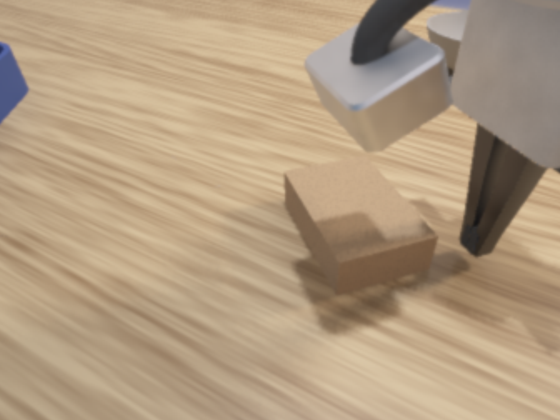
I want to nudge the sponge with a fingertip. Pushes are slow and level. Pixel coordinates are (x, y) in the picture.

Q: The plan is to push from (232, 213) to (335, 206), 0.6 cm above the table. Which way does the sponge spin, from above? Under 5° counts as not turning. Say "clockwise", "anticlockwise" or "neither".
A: clockwise

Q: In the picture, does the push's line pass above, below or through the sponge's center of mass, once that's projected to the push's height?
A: Above it

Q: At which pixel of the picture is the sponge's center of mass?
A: (352, 217)

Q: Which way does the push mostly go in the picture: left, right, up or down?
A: right
